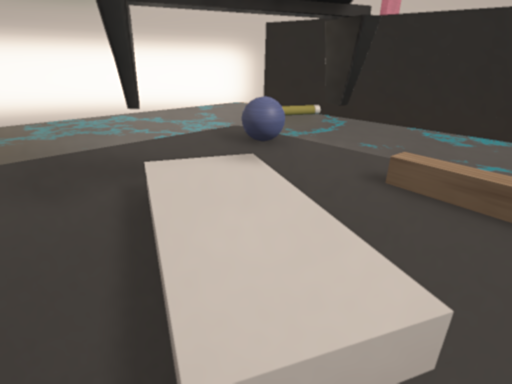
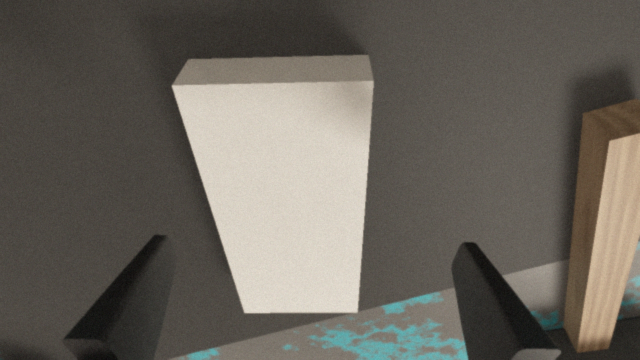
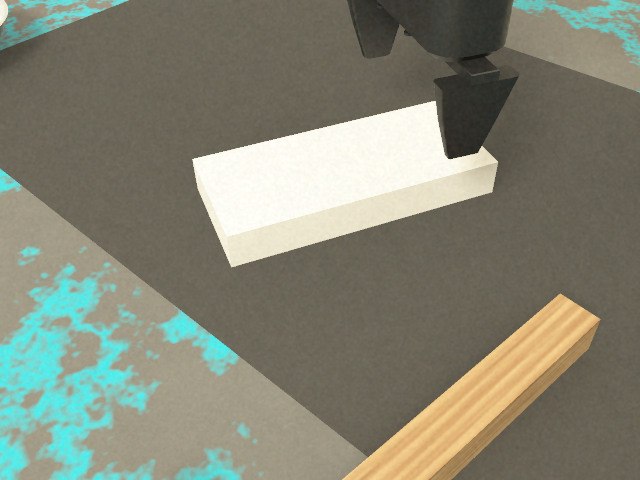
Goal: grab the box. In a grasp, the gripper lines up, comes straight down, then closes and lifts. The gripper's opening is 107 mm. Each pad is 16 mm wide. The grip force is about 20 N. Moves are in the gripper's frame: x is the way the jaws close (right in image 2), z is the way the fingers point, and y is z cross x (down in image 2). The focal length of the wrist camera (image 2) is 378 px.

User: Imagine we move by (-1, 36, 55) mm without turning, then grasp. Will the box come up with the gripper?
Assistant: Yes.

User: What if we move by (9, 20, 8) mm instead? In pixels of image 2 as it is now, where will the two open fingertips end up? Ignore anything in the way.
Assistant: (210, 263) and (458, 269)

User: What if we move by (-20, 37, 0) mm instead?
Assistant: (148, 298) and (390, 303)

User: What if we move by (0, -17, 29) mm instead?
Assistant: (184, 164) and (448, 171)

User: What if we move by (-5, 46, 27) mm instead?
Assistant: (200, 261) and (409, 266)

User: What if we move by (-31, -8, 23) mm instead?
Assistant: (111, 190) and (372, 196)

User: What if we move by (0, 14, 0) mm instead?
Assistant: (181, 270) and (446, 276)
